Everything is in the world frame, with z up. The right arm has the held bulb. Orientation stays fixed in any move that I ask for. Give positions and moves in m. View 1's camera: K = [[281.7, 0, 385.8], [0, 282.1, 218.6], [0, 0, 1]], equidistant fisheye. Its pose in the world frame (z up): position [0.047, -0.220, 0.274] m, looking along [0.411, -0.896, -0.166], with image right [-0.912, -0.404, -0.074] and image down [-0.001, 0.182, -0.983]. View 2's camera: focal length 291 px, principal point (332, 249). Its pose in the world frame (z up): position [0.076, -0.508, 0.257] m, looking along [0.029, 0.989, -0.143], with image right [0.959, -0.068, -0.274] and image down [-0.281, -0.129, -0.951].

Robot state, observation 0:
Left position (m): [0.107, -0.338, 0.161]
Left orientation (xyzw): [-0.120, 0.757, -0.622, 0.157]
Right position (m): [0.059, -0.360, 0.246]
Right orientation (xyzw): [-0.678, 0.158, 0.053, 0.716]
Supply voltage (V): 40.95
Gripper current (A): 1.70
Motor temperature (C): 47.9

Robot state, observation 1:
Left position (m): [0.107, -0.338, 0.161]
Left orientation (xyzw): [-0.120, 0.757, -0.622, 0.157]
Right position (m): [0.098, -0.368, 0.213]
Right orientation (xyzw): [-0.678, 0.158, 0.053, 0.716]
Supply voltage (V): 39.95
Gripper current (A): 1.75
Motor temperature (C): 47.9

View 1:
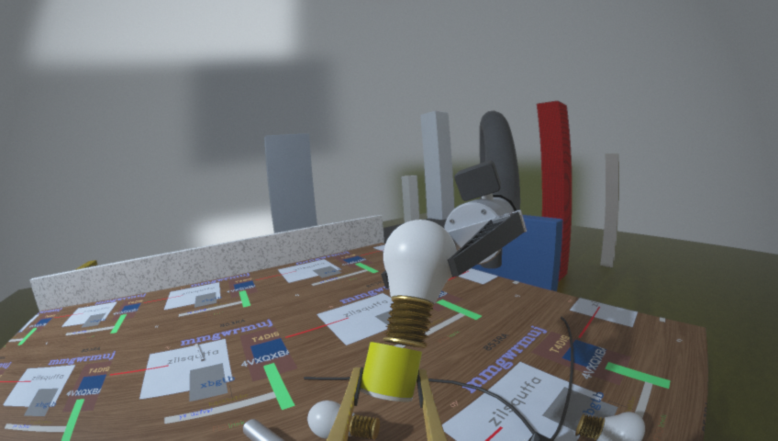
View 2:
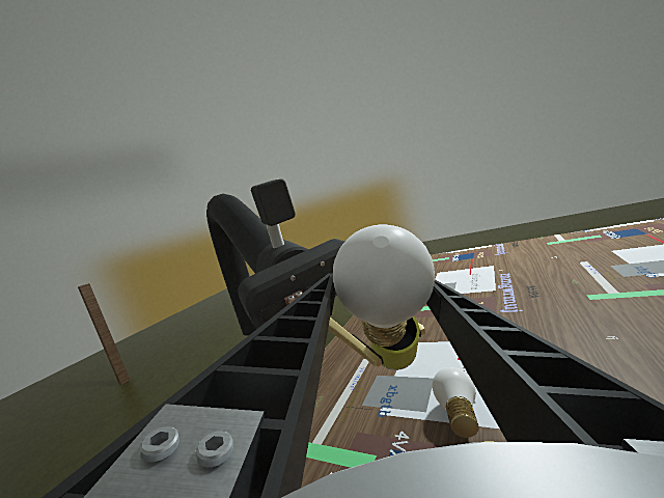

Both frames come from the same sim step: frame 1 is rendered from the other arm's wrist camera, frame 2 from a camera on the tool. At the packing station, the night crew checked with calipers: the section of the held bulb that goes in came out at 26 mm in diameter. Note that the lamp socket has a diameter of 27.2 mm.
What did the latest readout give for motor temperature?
47.9 C
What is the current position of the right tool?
[0.098, -0.368, 0.213]
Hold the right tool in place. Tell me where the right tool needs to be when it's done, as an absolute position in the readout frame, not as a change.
[0.098, -0.368, 0.213]
